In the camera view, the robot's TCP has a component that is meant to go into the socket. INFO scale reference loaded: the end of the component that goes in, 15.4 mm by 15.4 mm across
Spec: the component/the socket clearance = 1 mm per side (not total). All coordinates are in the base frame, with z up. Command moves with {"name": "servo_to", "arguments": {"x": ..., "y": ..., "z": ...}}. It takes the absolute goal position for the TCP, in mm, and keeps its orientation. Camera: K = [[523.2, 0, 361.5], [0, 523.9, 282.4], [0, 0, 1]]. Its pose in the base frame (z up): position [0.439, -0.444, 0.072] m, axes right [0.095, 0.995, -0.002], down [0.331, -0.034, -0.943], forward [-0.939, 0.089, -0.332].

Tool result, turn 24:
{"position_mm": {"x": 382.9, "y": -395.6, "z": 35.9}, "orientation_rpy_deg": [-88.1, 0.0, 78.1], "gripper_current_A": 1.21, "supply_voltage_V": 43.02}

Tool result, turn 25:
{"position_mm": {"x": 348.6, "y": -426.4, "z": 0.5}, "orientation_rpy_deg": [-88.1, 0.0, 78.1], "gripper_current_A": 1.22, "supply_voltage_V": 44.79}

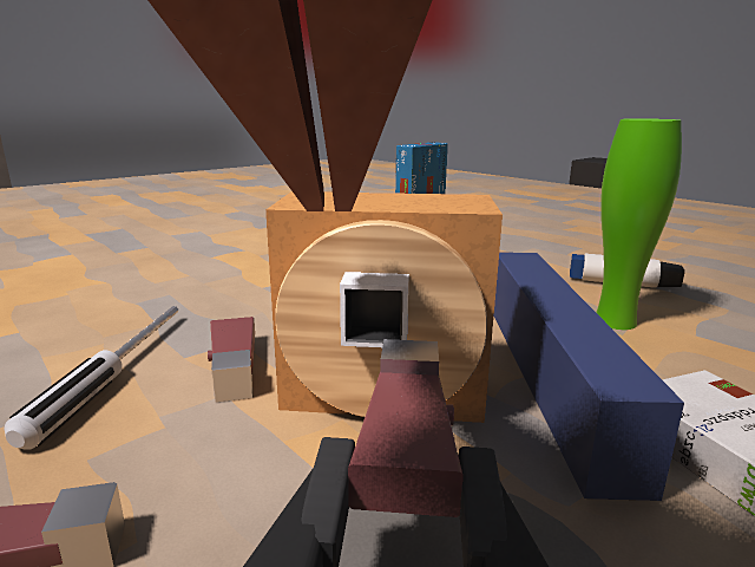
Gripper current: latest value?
1.22 A
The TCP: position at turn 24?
{"x": 382.9, "y": -395.6, "z": 35.9}
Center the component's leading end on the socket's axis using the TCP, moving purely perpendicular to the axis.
{"name": "servo_to", "arguments": {"x": 346.1, "y": -438.6, "z": 7.0}}
